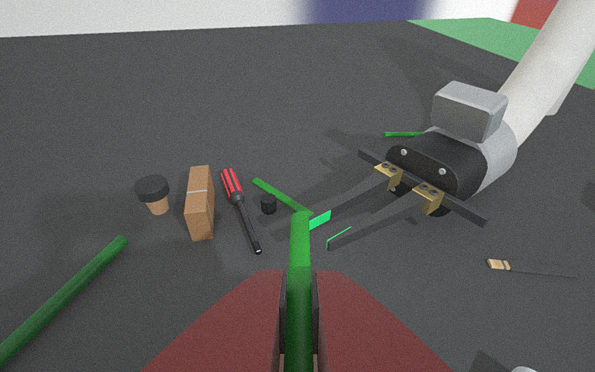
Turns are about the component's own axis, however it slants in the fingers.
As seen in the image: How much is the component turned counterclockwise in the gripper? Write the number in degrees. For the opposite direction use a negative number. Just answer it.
17
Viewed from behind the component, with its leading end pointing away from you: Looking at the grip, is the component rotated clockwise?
no
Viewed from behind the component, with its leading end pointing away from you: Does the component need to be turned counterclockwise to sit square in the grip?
no
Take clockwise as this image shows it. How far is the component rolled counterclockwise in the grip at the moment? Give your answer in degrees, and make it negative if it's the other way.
17
